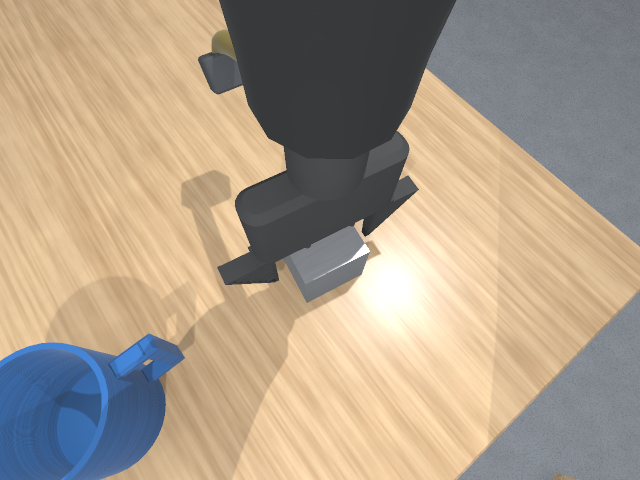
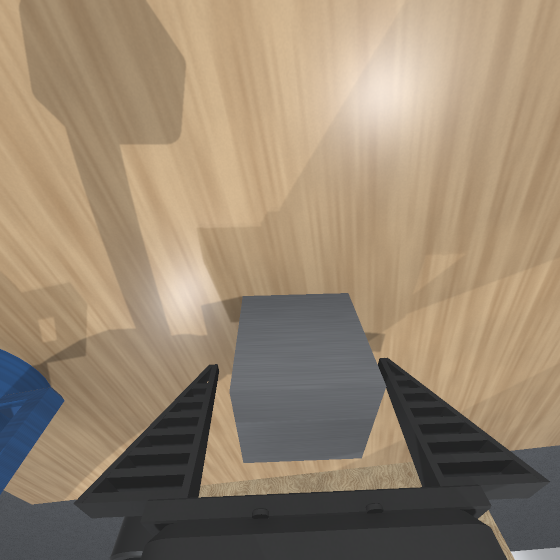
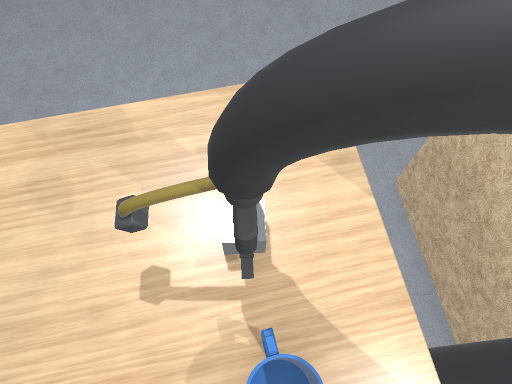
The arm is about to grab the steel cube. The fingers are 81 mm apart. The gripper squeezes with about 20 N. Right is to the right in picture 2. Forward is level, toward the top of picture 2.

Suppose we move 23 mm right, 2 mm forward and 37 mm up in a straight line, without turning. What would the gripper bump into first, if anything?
The steel cube
